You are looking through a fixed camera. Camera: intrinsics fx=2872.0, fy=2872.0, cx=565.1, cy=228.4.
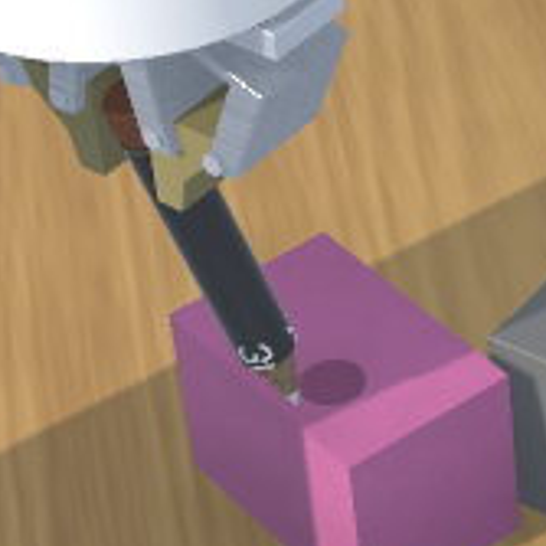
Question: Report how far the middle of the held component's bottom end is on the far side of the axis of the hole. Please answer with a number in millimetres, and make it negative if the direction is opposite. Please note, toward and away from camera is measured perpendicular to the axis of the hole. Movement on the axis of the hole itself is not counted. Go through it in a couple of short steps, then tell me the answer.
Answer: Bottom at (296,402), hole at (332,382)
Gap along the axis ≈ 3.2 mm
Pushed straight in, it lands at (298,413)
Its miss has a component of 26.1 px to the near side
Scale that way ≈ 3.1 px/mm
Offset = 26.1 / 3.1 = 8.4 mm
Final answer: -8.4
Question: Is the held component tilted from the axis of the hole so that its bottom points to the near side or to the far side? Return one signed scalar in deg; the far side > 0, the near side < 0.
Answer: 6
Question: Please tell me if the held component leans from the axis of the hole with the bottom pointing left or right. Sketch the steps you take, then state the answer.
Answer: Bottom at (296,402)
50 mm back along its center line: (213,247)
If it were straight, that would be at (271,218)
The difference has a component of 60.3 px left
At about 5.01 px/mm, that's 60.3 / 5.01 = 12.0 mm
Its top leans asin(12.0 / 50) = 14° that way, so its bottom points right
Final answer: Right
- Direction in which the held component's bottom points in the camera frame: [0.27, 0.66, 0.70]
